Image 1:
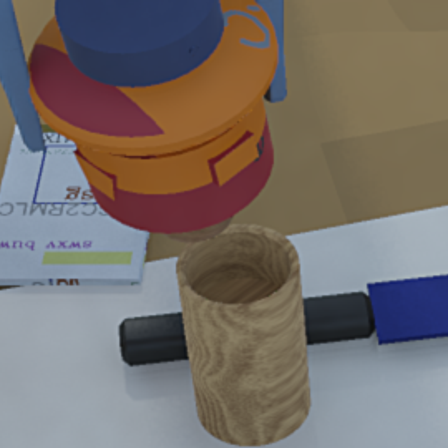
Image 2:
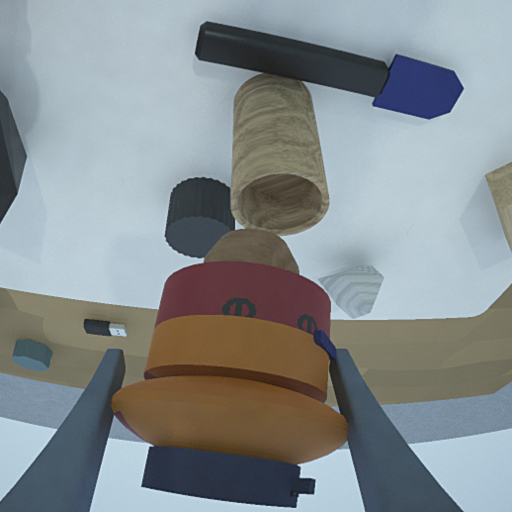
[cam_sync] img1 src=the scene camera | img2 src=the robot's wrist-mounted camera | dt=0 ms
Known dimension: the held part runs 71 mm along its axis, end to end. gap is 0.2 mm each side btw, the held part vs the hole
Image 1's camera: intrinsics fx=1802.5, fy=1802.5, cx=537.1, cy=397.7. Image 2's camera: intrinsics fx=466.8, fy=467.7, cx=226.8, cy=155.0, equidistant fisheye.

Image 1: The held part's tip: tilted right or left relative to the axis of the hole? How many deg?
Right, 5.2°
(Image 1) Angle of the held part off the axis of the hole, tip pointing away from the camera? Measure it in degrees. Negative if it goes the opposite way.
+5.7
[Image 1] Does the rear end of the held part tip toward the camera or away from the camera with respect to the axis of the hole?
Toward
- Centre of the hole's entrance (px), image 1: x=237, y=264
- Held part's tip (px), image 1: x=194, y=212
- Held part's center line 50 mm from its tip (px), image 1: x=154, y=67
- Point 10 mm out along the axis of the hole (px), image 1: x=234, y=236
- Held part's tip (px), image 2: x=253, y=247
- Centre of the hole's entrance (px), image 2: x=280, y=206
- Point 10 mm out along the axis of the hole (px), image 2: x=281, y=230
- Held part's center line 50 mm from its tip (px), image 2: x=230, y=418
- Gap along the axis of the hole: 18.6 mm
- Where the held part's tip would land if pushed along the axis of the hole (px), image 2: x=253, y=200
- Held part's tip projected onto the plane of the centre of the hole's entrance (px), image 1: x=202, y=266
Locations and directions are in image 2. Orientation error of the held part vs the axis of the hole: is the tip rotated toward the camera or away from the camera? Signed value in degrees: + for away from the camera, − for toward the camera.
-3.9
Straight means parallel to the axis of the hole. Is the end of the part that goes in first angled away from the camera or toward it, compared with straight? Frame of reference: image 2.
toward
